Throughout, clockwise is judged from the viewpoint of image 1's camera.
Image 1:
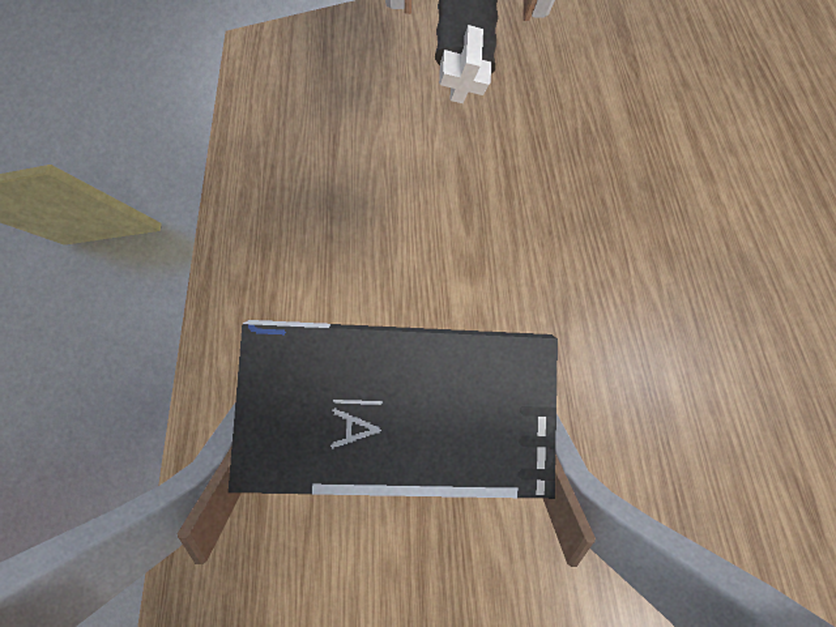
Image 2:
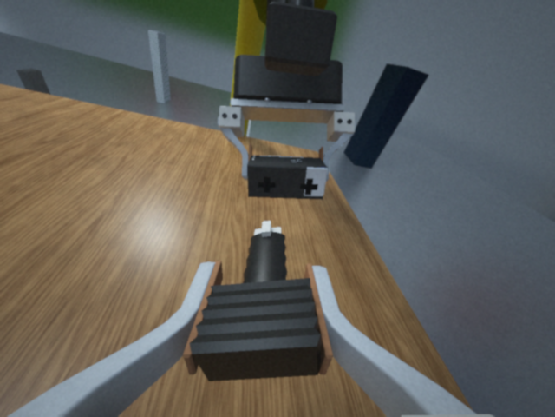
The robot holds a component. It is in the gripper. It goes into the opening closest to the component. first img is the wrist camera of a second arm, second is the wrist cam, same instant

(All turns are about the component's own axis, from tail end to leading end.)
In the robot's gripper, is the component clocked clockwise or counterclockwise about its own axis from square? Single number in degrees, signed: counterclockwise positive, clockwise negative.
-10.6
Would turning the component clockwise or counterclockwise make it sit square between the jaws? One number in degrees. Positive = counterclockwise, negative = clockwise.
10.6
